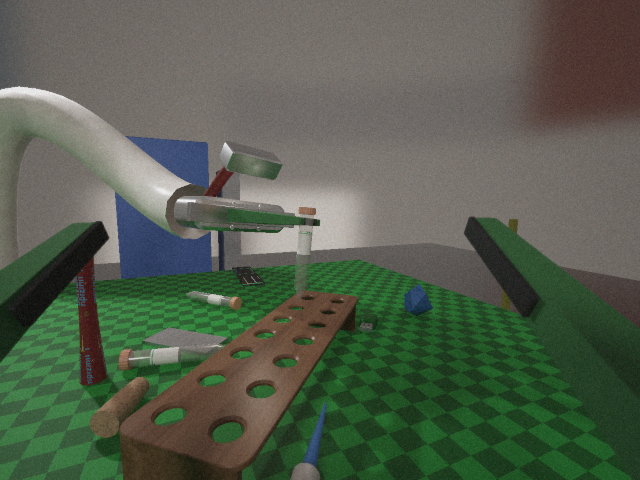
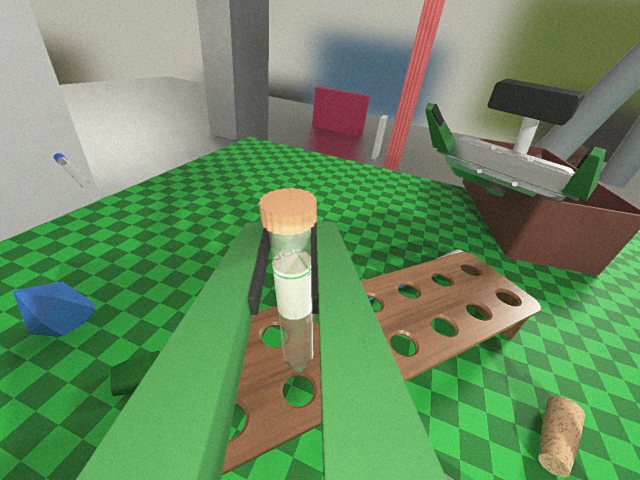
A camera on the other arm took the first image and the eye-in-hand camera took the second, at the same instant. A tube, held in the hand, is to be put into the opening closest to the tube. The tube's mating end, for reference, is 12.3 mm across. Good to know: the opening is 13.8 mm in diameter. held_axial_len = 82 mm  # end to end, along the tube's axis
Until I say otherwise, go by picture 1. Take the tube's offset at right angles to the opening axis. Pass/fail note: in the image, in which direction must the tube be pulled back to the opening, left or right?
Left

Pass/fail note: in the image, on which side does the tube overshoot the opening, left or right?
Right

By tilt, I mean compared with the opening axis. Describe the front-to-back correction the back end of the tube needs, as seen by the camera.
Leaning toward the camera

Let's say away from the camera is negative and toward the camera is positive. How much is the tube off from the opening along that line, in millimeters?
+2.8 mm

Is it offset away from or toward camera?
Toward

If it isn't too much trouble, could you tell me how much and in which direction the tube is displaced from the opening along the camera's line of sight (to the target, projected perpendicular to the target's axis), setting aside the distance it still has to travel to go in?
2.8 mm toward the camera

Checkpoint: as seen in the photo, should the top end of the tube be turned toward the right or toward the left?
left
